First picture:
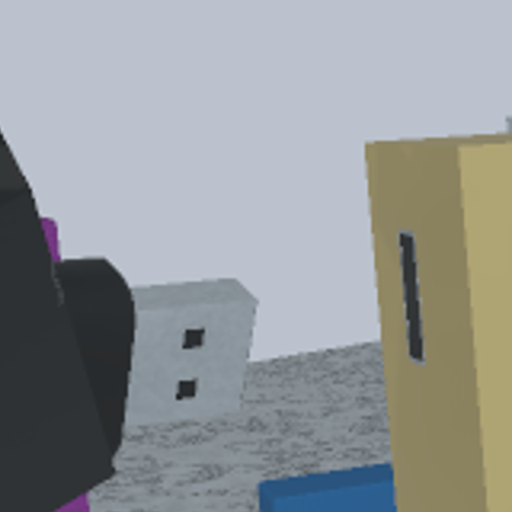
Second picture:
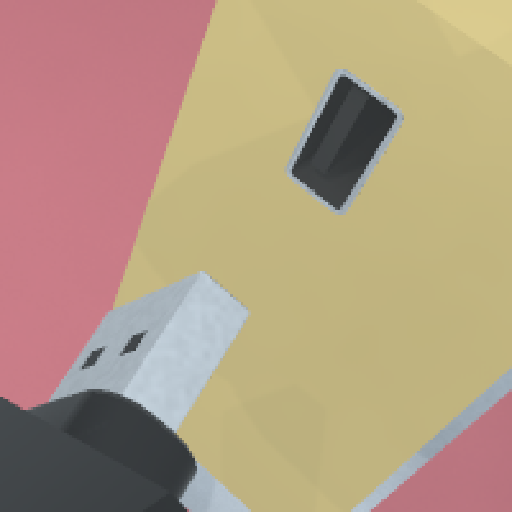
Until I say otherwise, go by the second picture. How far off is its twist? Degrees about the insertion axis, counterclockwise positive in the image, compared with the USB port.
-25
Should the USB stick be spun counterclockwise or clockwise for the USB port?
Counterclockwise
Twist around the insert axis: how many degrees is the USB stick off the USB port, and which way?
25°, clockwise
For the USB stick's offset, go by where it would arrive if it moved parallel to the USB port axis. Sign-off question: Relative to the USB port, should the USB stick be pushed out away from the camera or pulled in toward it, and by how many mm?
In toward the camera, 2 mm
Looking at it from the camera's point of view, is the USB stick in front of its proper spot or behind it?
behind
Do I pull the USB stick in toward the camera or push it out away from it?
Pull it in toward the camera, 2 mm.
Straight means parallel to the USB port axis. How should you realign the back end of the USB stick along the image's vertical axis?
Tilt it up
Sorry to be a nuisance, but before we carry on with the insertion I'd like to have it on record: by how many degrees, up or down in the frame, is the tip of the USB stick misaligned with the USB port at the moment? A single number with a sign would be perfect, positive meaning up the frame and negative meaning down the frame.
+14°
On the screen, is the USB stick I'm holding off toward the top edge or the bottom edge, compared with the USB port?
bottom
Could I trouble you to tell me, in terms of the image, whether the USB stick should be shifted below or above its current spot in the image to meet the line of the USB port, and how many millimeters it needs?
Above, 1 mm
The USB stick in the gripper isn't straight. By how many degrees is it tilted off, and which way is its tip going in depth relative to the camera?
5°, tip away from the camera
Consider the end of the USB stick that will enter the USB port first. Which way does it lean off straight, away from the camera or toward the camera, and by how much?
Away from the camera, 5°
